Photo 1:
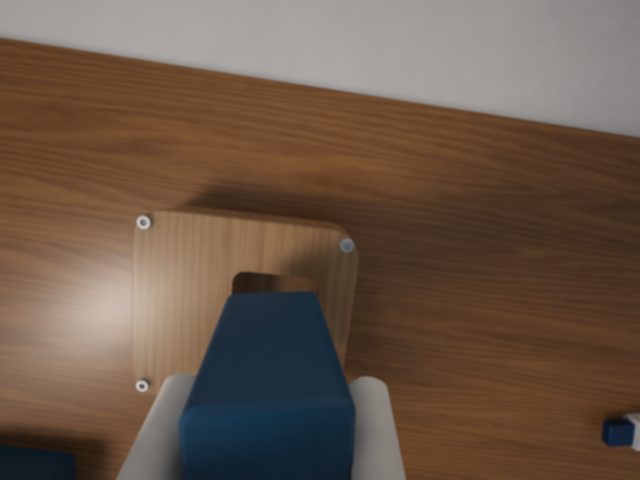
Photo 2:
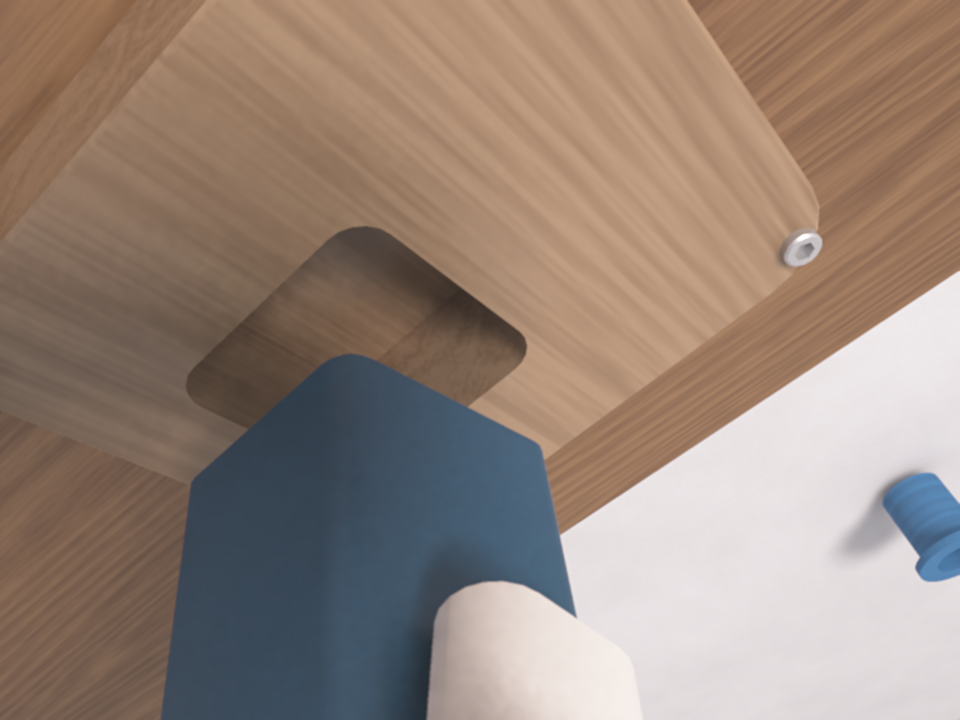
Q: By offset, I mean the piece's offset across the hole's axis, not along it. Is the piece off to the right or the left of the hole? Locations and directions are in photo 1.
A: It's off to the right.

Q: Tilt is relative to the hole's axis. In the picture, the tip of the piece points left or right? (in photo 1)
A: left

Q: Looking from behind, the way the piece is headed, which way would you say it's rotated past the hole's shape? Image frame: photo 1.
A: Counterclockwise.

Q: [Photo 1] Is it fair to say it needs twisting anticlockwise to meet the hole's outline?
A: No
